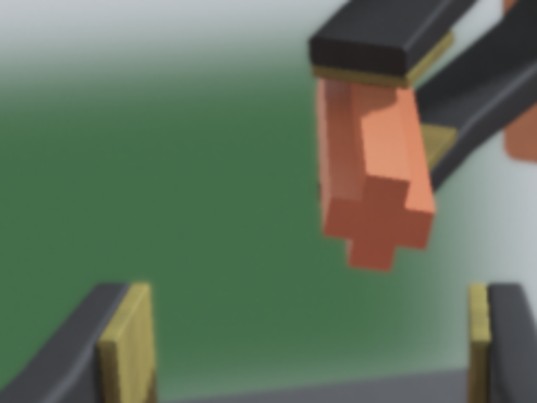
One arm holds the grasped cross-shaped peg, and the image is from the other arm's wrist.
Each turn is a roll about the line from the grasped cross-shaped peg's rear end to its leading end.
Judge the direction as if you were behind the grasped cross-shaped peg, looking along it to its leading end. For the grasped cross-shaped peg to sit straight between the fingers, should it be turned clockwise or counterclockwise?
clockwise

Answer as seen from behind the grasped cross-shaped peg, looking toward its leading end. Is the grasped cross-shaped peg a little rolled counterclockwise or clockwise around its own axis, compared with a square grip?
counterclockwise
